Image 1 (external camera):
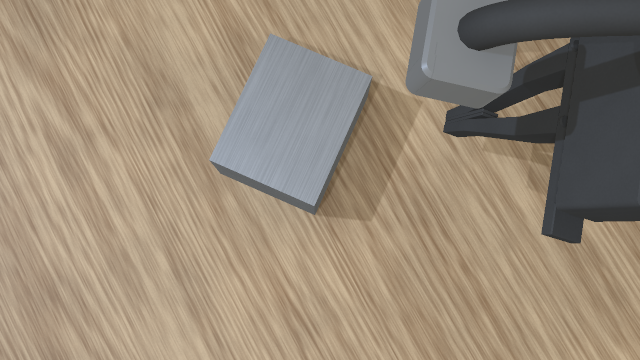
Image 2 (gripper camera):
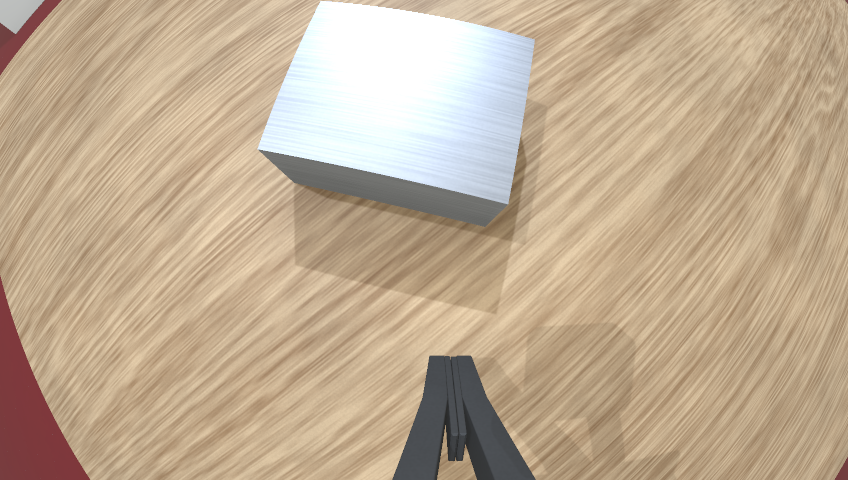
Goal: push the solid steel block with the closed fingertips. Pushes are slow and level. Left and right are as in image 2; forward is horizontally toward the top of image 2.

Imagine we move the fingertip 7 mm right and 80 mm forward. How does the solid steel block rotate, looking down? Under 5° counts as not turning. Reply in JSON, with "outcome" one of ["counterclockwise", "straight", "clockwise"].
{"outcome": "counterclockwise"}
